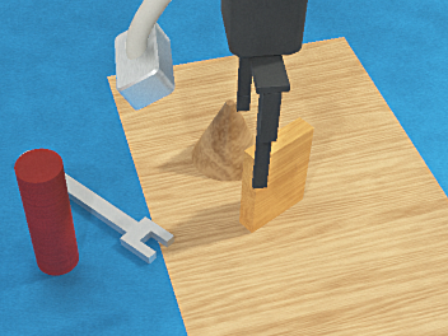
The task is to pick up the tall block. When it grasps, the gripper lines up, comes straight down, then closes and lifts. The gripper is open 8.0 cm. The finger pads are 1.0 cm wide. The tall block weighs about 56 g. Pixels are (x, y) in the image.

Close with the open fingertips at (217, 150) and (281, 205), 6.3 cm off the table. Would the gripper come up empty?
No
